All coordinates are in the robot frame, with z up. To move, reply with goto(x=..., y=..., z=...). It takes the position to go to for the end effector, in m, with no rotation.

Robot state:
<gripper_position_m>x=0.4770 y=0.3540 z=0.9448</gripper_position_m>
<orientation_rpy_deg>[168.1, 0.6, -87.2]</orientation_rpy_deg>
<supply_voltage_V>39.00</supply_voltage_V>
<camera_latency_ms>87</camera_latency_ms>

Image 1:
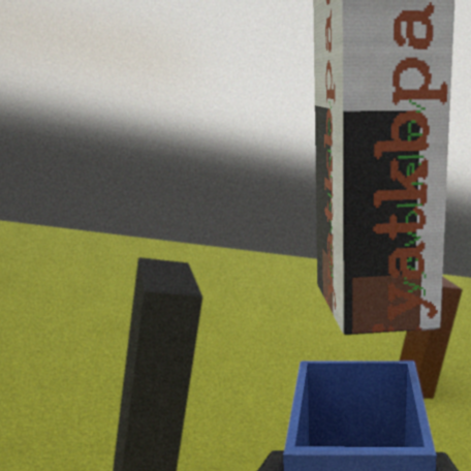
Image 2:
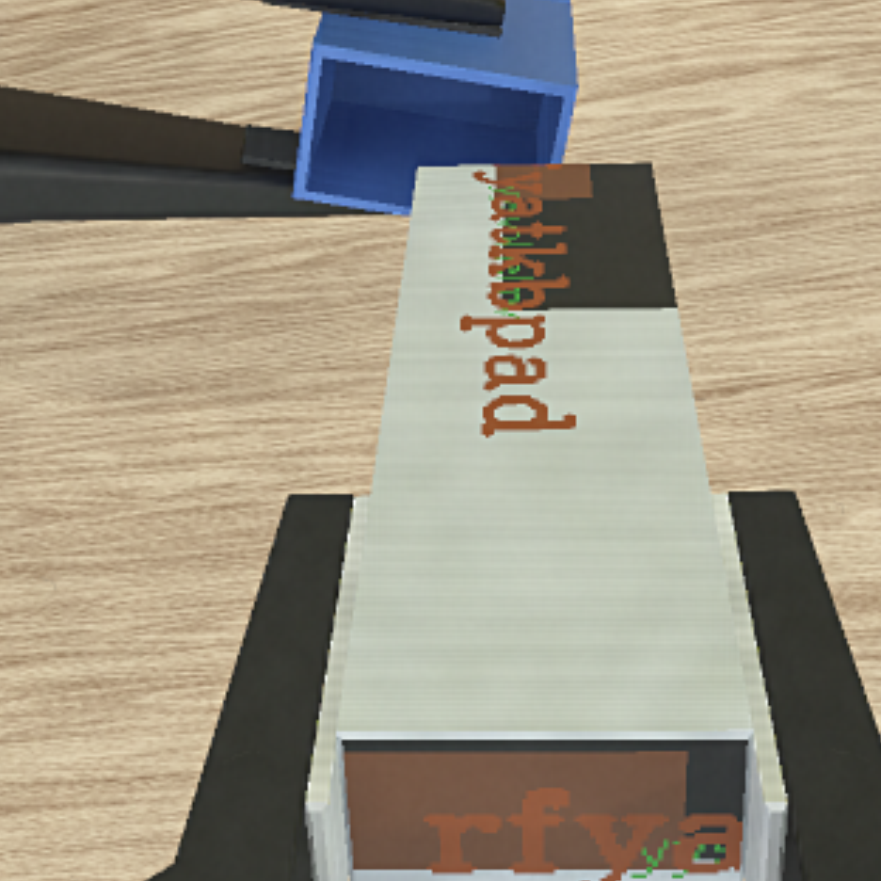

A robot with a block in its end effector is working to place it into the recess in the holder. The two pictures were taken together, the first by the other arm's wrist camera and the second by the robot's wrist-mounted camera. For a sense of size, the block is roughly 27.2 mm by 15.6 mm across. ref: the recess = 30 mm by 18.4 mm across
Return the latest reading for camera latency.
87 ms
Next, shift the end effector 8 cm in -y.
goto(x=0.4770, y=0.2740, z=0.9448)
